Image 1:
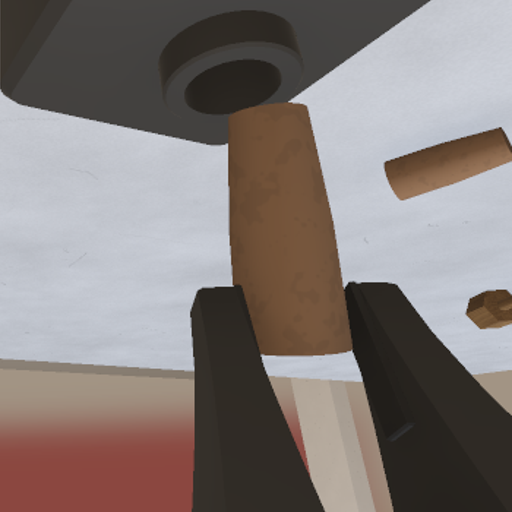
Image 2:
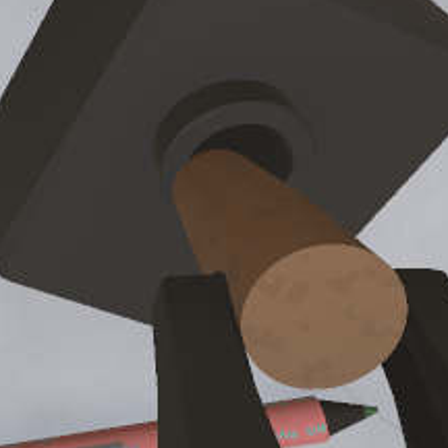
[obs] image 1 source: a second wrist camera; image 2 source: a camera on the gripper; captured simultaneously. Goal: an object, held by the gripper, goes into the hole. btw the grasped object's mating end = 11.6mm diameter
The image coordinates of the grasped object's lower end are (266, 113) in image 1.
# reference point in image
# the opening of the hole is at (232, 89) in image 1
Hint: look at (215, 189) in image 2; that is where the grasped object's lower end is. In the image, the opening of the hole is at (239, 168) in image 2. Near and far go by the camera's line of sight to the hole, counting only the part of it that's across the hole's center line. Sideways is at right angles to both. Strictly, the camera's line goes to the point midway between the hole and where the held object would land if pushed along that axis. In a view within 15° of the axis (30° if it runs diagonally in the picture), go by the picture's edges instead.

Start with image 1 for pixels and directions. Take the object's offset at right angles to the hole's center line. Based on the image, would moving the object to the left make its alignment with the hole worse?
No
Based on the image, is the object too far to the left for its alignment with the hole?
No
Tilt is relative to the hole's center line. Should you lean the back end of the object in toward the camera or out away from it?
toward
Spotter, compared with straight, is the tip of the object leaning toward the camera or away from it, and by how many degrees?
Toward the camera, 16°
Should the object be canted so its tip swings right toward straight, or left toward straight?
Left
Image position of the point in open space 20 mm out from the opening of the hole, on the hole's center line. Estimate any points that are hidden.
(262, 238)
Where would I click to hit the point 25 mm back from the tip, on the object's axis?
(290, 321)
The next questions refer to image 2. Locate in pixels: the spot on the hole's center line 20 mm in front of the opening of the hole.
(304, 295)
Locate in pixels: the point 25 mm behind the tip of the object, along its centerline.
(307, 299)
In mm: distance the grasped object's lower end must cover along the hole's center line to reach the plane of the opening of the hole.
4 mm
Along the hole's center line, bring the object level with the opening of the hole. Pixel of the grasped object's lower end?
(206, 168)
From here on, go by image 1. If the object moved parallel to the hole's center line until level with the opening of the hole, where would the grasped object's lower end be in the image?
(261, 88)
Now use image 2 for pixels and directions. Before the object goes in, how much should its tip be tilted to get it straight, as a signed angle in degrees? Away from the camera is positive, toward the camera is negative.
-16°
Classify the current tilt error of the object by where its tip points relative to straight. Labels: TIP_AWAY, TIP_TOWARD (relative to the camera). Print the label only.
TIP_AWAY
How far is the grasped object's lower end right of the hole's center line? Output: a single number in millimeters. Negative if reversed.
-3
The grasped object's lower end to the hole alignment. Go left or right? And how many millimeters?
right, 3 mm
